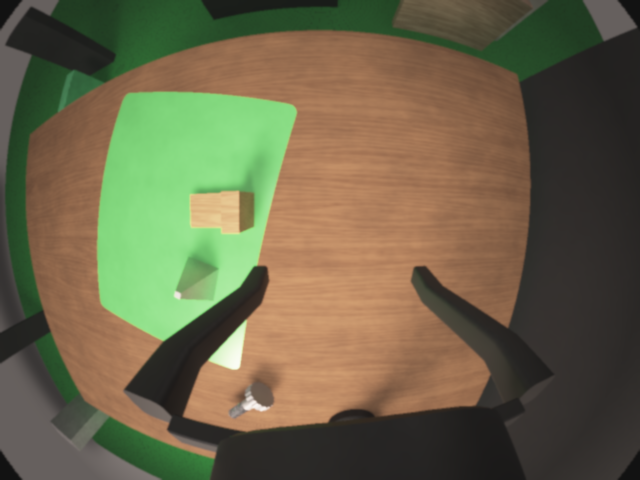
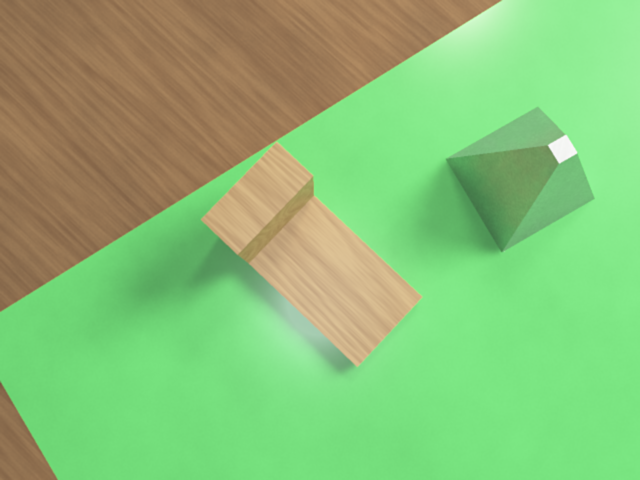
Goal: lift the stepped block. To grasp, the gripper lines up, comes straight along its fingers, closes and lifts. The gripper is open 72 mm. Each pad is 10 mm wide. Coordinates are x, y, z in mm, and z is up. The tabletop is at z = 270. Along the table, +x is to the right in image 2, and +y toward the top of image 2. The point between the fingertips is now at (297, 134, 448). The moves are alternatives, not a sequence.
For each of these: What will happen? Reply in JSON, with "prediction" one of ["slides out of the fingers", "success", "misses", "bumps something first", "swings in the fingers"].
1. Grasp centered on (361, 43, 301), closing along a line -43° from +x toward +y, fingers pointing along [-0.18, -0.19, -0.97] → {"prediction": "success"}
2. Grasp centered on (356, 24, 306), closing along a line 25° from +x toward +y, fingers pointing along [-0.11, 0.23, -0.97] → {"prediction": "slides out of the fingers"}
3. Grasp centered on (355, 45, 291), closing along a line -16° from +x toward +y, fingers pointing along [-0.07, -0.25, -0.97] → {"prediction": "success"}
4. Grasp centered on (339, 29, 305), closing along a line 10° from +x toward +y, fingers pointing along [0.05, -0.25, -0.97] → {"prediction": "slides out of the fingers"}
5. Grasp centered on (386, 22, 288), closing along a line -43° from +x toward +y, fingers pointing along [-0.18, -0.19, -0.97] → {"prediction": "bumps something first"}
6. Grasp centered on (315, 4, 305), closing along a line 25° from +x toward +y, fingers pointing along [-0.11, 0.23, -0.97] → {"prediction": "bumps something first"}
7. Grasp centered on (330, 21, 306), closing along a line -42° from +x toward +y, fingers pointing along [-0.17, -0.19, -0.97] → {"prediction": "misses"}
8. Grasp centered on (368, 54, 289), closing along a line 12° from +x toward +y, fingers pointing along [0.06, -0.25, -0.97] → {"prediction": "slides out of the fingers"}
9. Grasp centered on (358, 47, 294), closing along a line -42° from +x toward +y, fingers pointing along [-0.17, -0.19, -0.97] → {"prediction": "success"}
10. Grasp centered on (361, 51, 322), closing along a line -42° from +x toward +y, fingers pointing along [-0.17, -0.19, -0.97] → {"prediction": "success"}
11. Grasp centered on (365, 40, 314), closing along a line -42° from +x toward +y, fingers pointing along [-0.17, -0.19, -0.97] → {"prediction": "success"}
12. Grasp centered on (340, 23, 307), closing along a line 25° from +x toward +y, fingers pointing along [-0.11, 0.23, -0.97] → {"prediction": "slides out of the fingers"}
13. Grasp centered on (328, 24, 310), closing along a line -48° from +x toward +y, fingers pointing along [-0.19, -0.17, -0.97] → {"prediction": "misses"}
